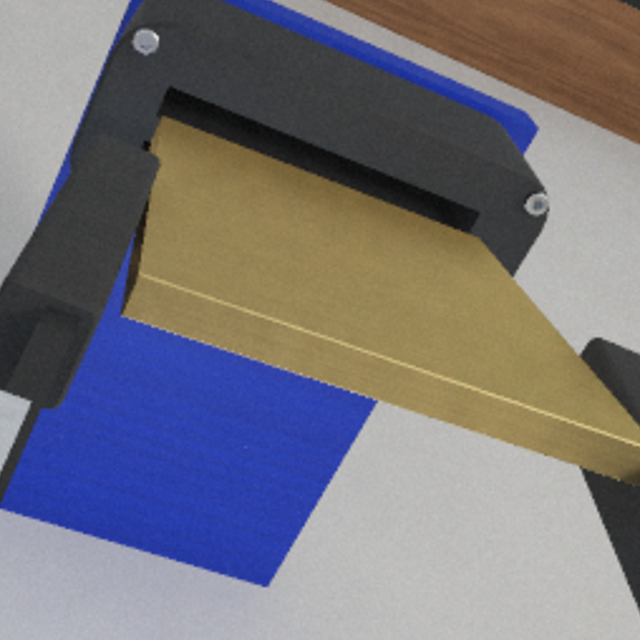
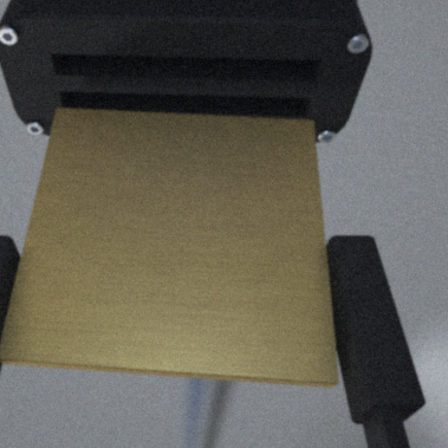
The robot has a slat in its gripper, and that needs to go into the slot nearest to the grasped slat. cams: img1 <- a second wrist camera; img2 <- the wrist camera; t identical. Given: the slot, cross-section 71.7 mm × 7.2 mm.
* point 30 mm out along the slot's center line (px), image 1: [334, 246]
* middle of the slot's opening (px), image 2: [184, 104]
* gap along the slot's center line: 8.1 mm
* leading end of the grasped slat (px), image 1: [322, 191]
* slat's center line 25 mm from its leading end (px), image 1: [345, 243]
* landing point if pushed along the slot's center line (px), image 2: [184, 99]
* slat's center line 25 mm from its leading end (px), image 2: [177, 199]
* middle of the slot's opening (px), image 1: [323, 165]
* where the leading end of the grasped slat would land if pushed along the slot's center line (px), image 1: [319, 172]
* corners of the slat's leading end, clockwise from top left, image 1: [162, 115], [478, 237], [467, 260], [151, 140]
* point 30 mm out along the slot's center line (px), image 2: [180, 184]
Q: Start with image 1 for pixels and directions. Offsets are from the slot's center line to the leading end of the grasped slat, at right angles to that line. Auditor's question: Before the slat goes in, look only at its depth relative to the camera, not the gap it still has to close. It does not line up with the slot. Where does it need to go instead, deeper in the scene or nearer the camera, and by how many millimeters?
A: Nearer the camera, 1.3 mm
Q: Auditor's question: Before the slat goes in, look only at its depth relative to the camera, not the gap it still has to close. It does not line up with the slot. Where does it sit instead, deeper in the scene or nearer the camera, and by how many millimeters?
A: Deeper in the scene, 1.3 mm
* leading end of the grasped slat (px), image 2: [183, 119]
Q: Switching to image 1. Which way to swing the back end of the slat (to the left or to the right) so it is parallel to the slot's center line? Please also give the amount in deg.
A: 7° left
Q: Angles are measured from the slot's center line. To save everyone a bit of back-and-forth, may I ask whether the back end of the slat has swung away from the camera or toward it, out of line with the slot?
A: Toward
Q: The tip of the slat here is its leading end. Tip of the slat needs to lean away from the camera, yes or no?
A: No
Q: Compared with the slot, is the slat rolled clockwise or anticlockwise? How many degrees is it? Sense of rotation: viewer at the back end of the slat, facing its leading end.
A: 0°
